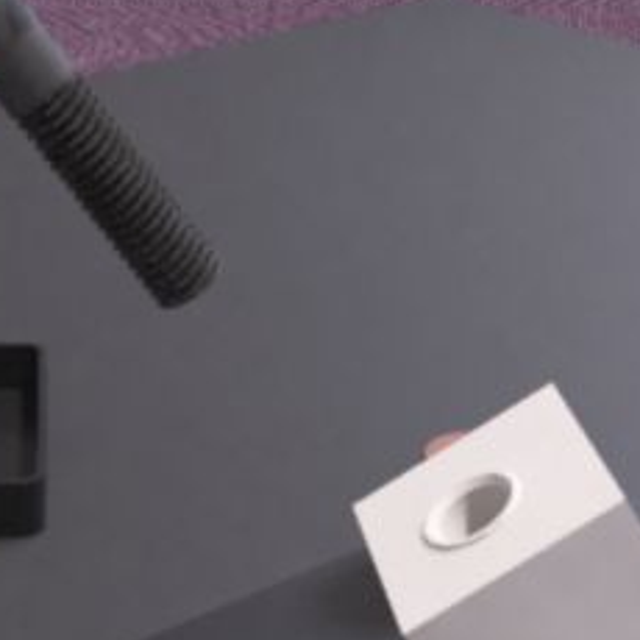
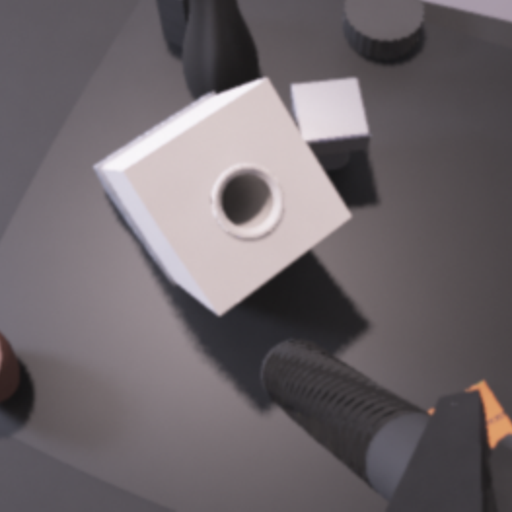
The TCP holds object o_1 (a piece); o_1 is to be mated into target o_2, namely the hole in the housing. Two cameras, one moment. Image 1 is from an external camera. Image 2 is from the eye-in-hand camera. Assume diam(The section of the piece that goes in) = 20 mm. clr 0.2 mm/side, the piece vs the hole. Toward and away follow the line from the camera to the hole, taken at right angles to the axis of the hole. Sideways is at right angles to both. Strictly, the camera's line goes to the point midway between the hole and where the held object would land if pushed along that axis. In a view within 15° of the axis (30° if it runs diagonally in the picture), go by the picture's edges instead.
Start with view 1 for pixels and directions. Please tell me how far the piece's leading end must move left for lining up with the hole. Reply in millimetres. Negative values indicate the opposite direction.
-26.0
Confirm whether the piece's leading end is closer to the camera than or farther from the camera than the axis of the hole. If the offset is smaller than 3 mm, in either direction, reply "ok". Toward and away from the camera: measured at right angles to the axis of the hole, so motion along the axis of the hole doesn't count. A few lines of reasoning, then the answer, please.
View 1: tip at [191, 284], hole at [469, 506]
View 2: tip at [294, 372], hole at [248, 201]
Let g be the gap along the axis, d the offset away from view 1's camera, and s the offset to the right in view 1
s ≈ -26.0 mm
In view 1 it looks 85.2 mm out along the axis: 0.85 g + 0.53 d + 0.02 s = 85.2
In view 2 it looks 17.4 mm out along the axis: 0.28 g - 0.64 d - 0.72 s = 17.4
Solving: g = 78.2 mm, d = 36.3 mm
Answer: farther
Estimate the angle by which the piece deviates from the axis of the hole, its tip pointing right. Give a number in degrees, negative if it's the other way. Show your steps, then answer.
Tip at [191, 284]
50 mm back along its center line: [72, 131]
If it were straight, that would be at [79, 127]
The difference has a component of 8.4 px left
At about 4.16 px/mm, that's 8.4 / 4.16 = 2.0 mm
Its tail end leans asin(2.0 / 50) = 2° that way, so its tip points right
Answer: +2
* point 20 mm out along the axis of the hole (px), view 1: [431, 450]
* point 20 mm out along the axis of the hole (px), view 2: [265, 204]
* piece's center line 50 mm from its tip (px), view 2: [379, 436]
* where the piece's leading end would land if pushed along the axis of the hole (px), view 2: [221, 319]
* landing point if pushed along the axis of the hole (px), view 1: [347, 504]
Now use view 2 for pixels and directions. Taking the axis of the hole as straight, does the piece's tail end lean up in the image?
no
